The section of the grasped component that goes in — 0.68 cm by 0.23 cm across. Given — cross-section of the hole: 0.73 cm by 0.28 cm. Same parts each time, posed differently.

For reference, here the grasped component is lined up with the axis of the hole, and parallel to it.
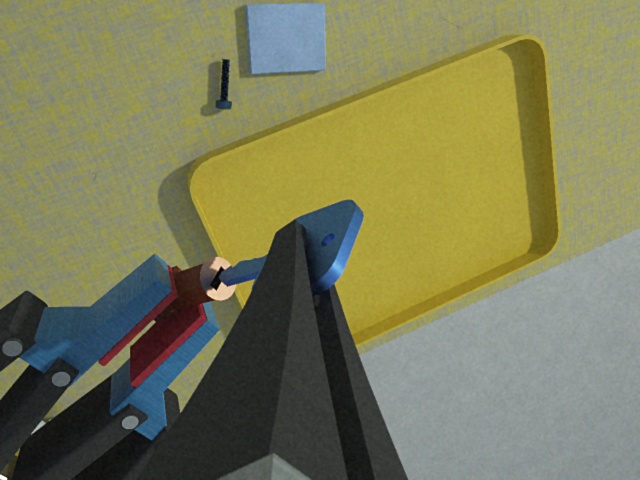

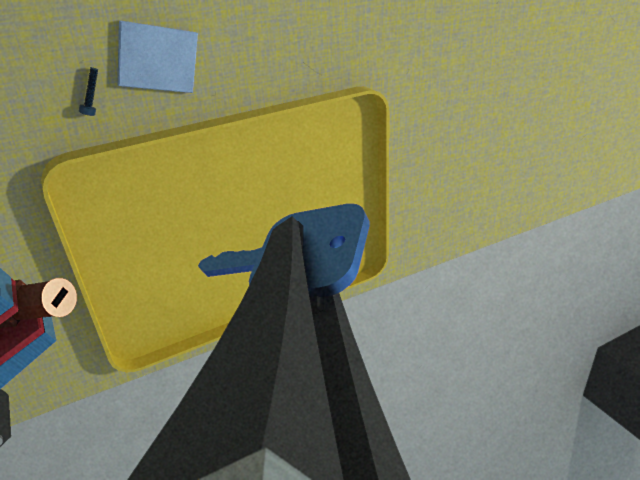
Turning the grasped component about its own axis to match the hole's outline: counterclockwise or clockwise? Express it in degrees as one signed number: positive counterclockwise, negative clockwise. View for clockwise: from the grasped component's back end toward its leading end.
0

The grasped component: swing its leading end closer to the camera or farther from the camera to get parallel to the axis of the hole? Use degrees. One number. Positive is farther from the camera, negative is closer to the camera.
0

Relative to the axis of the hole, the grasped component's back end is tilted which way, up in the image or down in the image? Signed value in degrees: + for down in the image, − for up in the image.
0

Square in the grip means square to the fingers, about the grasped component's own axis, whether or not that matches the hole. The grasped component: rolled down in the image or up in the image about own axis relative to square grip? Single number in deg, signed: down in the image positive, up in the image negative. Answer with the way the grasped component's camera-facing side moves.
1
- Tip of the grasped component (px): [201, 266]
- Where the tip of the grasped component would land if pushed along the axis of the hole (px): [52, 287]
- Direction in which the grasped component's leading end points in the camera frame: [-0.88, 0.13, 0.45]
